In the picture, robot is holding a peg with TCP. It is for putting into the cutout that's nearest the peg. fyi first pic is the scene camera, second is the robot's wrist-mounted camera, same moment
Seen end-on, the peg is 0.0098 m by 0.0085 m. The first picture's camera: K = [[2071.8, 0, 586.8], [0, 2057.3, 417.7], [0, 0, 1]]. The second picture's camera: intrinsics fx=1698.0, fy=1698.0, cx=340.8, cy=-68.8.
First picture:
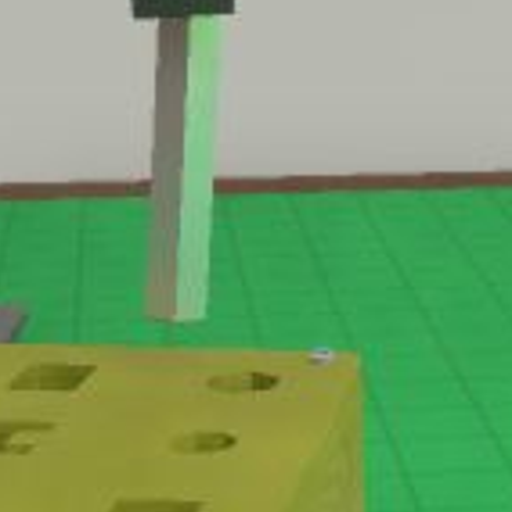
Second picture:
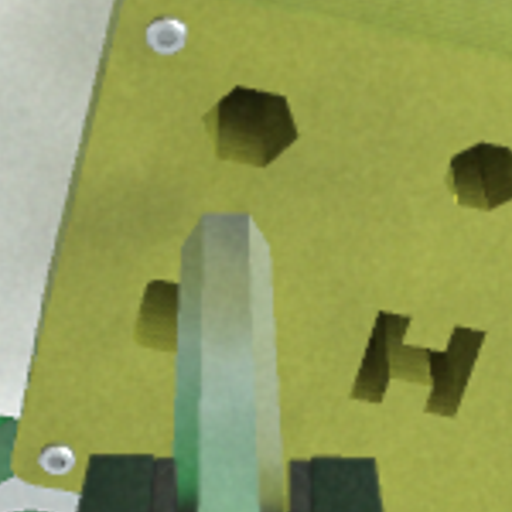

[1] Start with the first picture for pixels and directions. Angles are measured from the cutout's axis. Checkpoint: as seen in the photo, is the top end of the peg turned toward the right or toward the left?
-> right
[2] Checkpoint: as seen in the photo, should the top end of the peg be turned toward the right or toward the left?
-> left
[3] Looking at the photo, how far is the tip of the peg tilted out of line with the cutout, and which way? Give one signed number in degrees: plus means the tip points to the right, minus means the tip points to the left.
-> -5°
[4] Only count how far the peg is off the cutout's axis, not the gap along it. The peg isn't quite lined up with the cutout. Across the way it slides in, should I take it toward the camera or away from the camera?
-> toward
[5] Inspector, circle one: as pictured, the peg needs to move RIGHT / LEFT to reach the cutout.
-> Right
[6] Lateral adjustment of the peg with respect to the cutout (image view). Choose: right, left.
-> Right
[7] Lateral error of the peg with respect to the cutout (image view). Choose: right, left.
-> Left
